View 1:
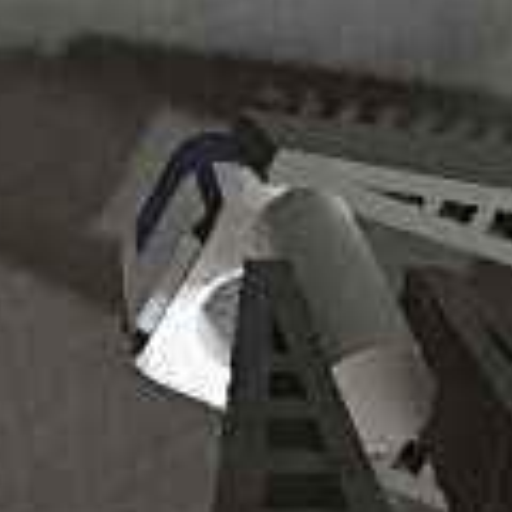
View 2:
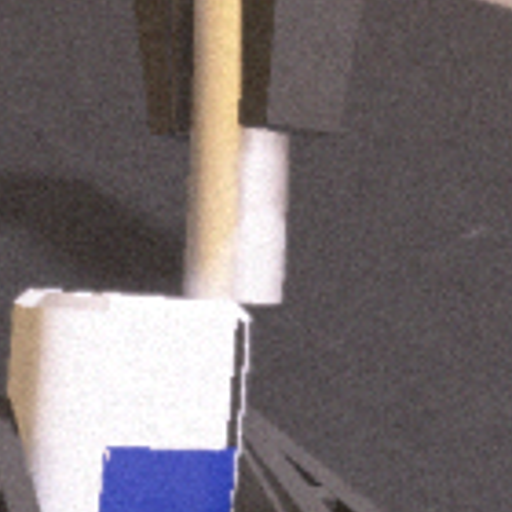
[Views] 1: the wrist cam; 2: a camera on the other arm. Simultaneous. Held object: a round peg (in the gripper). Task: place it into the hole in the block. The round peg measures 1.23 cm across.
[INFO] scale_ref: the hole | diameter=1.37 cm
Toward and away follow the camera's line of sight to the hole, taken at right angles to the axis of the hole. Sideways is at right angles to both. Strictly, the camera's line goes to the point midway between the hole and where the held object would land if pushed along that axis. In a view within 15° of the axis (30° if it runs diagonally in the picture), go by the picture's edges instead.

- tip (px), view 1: (303, 233)
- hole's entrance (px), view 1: (250, 327)
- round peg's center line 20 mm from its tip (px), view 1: (337, 312)
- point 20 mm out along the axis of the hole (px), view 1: (273, 410)
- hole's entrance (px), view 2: (124, 296)
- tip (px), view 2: (231, 299)
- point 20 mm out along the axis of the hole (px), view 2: (133, 130)
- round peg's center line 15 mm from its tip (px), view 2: (238, 176)
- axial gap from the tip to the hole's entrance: 0.4 mm
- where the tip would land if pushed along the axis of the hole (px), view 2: (231, 302)
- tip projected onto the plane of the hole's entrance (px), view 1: (302, 232)

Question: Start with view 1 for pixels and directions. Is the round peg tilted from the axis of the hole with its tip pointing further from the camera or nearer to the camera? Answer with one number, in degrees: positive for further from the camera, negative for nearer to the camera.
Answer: -2

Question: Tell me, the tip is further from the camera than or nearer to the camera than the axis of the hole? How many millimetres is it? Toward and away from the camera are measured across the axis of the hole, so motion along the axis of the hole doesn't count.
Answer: nearer, 10.0 mm

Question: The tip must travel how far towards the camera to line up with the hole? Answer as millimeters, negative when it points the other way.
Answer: -10.0

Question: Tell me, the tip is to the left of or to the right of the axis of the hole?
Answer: right

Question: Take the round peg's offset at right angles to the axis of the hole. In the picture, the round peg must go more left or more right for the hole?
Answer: More left

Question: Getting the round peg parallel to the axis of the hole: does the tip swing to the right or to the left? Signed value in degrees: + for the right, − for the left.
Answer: 1

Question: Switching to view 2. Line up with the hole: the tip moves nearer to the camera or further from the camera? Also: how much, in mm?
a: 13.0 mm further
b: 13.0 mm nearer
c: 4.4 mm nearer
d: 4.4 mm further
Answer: c

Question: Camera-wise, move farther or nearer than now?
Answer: Nearer
